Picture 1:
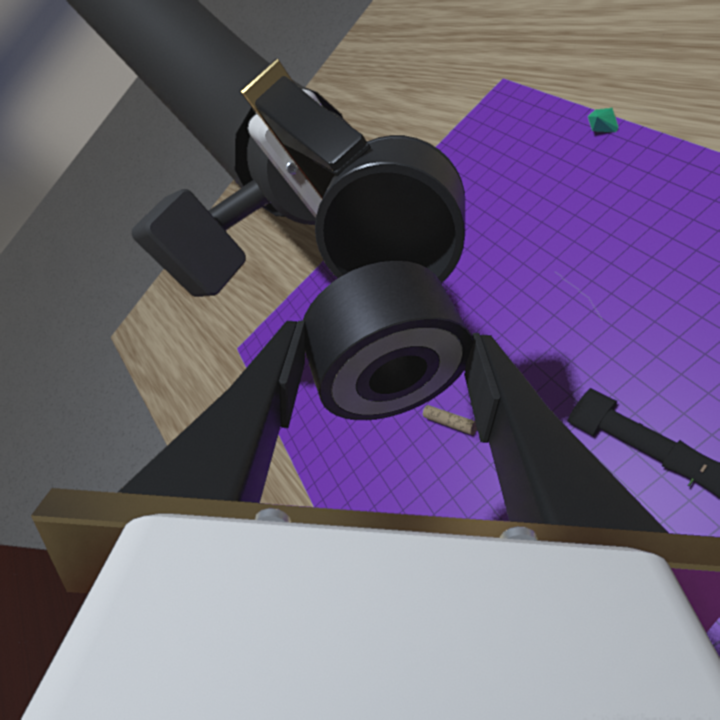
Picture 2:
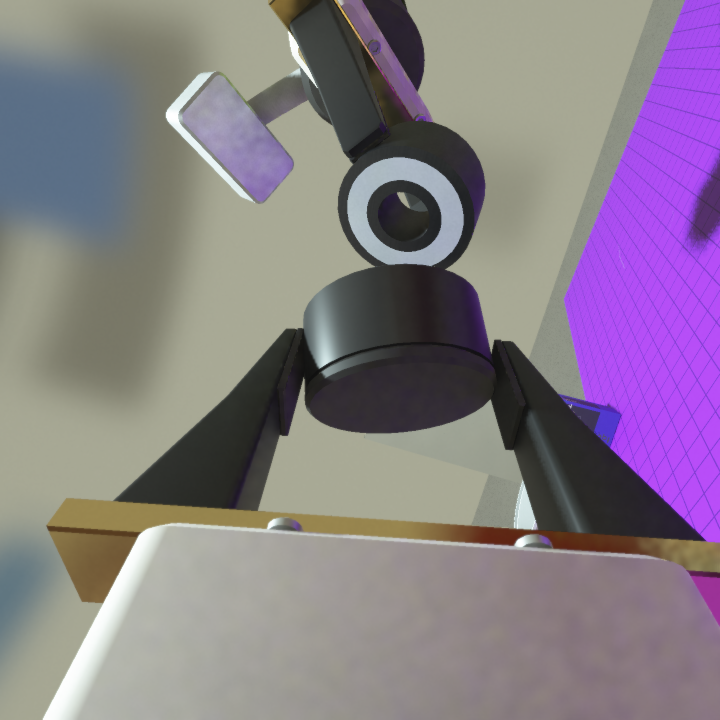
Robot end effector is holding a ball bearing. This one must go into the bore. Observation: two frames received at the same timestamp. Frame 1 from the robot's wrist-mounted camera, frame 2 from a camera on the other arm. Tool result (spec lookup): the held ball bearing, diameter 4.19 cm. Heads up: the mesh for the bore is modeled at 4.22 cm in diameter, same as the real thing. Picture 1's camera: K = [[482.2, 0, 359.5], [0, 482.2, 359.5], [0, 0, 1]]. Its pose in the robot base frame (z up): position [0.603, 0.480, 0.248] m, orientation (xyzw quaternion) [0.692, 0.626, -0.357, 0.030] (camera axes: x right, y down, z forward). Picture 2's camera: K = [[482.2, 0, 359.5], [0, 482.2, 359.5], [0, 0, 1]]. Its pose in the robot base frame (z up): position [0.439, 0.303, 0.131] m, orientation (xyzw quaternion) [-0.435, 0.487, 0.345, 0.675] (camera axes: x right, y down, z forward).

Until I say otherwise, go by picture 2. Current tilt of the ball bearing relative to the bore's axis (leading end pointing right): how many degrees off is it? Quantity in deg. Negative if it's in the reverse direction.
-20.1
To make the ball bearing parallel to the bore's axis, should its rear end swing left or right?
left
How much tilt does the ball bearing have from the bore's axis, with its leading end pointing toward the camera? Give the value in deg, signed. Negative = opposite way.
+21.4
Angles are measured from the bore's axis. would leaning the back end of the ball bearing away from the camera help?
no
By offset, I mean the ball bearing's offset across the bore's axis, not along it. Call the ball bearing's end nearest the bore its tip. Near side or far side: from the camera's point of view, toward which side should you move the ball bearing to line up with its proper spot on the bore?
Far side
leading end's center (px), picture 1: [373, 319]
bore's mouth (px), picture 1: [388, 238]
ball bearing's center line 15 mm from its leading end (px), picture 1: [391, 360]
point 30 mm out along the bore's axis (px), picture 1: [374, 292]
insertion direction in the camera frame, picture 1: [0.17, -0.66, 0.73]
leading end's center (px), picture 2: [403, 217]
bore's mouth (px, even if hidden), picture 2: [390, 318]
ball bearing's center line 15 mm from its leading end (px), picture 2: [415, 195]
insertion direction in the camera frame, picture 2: [0.07, 0.89, -0.45]
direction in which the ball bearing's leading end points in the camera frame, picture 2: [-0.33, 0.67, -0.66]
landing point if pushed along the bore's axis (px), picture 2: [417, 308]
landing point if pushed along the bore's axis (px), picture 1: [388, 260]
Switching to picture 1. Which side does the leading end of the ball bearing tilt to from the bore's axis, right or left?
left
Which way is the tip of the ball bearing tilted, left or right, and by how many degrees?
Left, 28.4 degrees
